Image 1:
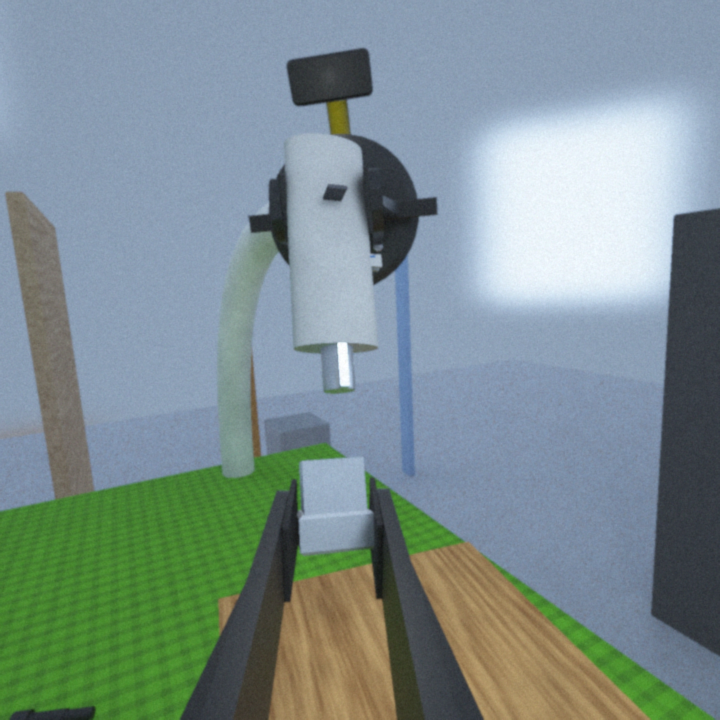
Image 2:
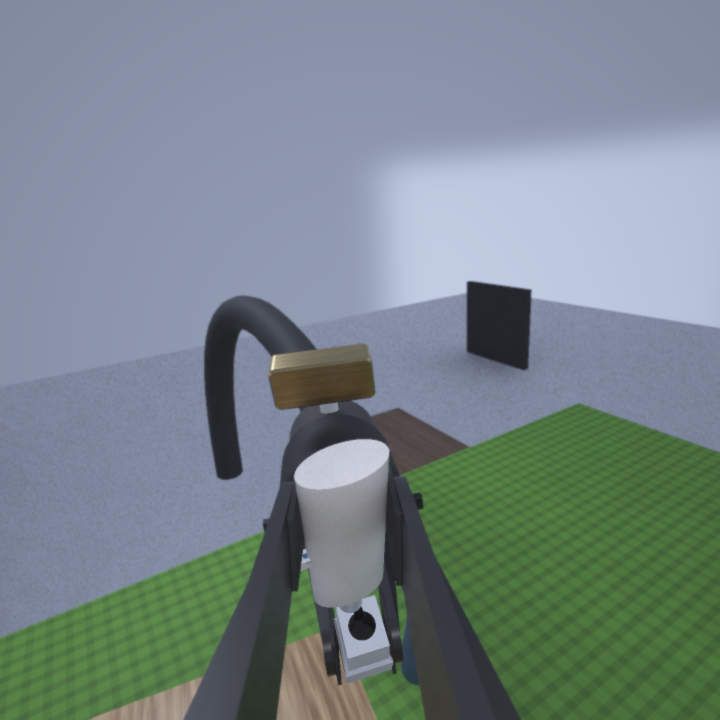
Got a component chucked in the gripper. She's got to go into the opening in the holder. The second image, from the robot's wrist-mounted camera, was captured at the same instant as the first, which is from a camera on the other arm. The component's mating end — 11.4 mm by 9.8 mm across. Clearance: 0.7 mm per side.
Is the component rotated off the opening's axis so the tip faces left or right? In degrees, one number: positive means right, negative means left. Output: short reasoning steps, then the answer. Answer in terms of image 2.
Tip at (349, 599)
50 mm back along its center line: (346, 529)
If it were straight, that would be at (345, 529)
The difference has a component of 0.5 px right
At about 3.23 px/mm, that's 0.5 / 3.23 = 0.2 mm
Its tail end leans asin(0.2 / 50) = 0° that way
Answer: 0

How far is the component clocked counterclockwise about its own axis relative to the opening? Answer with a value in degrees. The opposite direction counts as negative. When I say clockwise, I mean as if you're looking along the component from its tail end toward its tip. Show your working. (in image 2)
Across its tip, its midline runs from (338, 605) to (360, 595)
Matched to the opening, that would run from (337, 603) to (361, 596)
So it's rolled about 8° counterclockwise
Answer: +8

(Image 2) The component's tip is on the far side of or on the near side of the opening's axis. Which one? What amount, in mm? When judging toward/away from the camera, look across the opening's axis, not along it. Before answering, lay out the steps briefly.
Image 2: tip at (349, 599), opening at (362, 625)
Image 1: tip at (339, 391), opening at (329, 459)
Let g be the gap along the axis, d the offset away from image 2's camera, and s the offset to the right in image 2
s ≈ -4.4 mm
In image 2 it looks 8.5 mm out along the axis: 0.35 g + 0.94 d + 0.03 s = 8.5
In image 1 it looks 19.9 mm out along the axis: 1.0 g + 0.02 d = 19.9
Solving: g = 19.9 mm, d = 1.8 mm
Answer: 1.8 mm to the far side

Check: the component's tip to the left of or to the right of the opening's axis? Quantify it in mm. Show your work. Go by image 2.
Tip at (349, 599), opening at (362, 625)
Gap along the axis ≈ 19.8 mm
Pushed straight in, it lands at (350, 621)
Its miss has a component of 10.9 px left
Scale that way ≈ 2.48 px/mm
Offset = 10.9 / 2.48 = 4.4 mm
Answer: 4.4 mm left
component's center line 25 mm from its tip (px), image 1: (334, 311)
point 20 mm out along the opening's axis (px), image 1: (325, 392)
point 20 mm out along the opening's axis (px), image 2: (361, 604)
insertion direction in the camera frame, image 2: [0.01, 0.76, 0.65]
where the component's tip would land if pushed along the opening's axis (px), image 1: (343, 458)

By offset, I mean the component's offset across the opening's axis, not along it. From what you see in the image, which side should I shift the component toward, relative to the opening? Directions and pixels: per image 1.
The left
